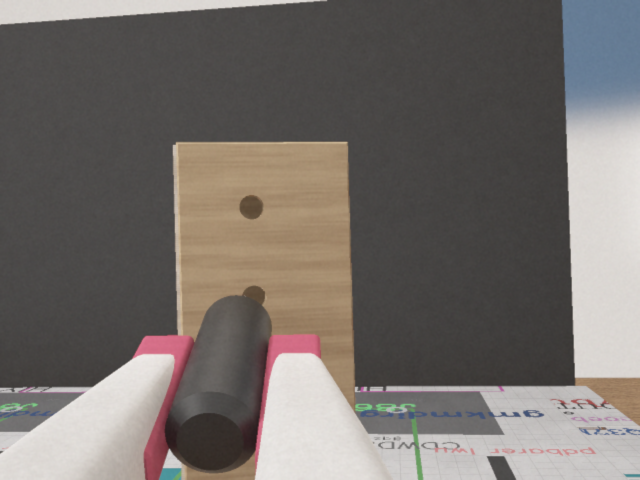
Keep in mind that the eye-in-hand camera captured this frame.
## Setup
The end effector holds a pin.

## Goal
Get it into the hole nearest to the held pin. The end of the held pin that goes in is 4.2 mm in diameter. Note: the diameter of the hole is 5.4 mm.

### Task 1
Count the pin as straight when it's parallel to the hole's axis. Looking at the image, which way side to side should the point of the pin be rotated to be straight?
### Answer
Left
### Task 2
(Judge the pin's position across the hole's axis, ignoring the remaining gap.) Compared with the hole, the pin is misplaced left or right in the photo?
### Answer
Left
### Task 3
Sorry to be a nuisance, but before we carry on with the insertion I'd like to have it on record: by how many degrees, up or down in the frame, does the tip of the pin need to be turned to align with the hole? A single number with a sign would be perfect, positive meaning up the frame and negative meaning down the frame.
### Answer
-18°
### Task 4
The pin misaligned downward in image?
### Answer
No
